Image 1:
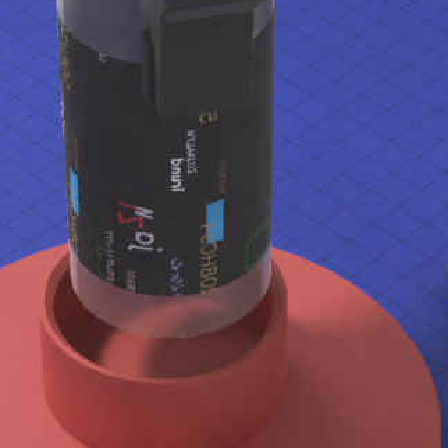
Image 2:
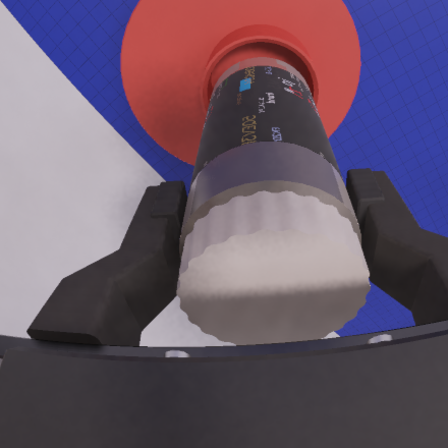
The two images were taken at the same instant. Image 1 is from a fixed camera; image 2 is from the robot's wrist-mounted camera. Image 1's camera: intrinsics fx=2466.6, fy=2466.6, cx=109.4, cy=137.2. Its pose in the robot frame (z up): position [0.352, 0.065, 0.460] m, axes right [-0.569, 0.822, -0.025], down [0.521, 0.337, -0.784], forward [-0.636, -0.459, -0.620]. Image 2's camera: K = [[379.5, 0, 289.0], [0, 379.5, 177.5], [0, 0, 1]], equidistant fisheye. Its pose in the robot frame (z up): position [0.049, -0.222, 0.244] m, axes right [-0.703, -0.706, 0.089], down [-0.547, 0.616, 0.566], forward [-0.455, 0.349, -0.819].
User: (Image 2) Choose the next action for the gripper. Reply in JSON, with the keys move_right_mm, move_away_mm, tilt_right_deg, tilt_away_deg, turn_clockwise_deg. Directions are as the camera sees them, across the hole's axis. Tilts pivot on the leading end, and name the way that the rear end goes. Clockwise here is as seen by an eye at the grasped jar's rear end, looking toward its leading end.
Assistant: {"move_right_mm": 0.0, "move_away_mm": -1.9, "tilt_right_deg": 0, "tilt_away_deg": 0, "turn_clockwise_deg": 0}
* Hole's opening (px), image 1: (162,296)
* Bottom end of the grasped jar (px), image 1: (170,276)
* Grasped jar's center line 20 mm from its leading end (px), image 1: (169,209)
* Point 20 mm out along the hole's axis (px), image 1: (161,230)
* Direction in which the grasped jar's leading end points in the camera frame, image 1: [0.03, 0.78, 0.62]
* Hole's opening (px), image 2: (260,95)
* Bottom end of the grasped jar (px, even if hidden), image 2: (261,103)
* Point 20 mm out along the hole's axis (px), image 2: (261,112)
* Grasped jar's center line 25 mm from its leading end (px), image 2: (262,128)
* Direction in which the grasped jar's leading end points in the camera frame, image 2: [-0.09, -0.56, 0.82]
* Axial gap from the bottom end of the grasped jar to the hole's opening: 6 mm
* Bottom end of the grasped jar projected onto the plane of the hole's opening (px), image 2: (260,98)
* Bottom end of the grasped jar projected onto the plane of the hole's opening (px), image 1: (171,295)
